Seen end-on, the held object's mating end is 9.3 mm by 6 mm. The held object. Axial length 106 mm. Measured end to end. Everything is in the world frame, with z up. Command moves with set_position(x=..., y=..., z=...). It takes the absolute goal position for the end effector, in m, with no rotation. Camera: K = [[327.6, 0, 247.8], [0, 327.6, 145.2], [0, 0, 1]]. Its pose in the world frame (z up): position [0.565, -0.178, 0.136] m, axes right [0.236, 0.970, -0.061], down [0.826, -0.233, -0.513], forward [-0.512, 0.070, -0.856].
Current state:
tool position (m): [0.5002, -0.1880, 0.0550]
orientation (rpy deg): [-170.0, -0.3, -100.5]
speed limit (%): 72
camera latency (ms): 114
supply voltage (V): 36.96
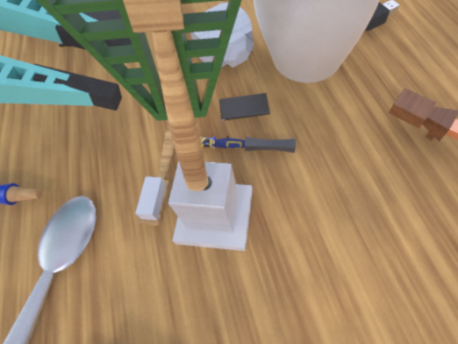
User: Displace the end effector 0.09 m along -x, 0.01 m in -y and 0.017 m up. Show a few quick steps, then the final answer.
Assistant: Now at [0.5002, -0.1880, 0.0550]
Move by [-0.0900, -0.0100, 0.0170]
x: 0.5002 - 0.0900 = 0.4102
y: -0.1880 - 0.0100 = -0.1980
z: 0.0550 + 0.0170 = 0.0720
So: set_position(x=0.4102, y=-0.1980, z=0.0720)
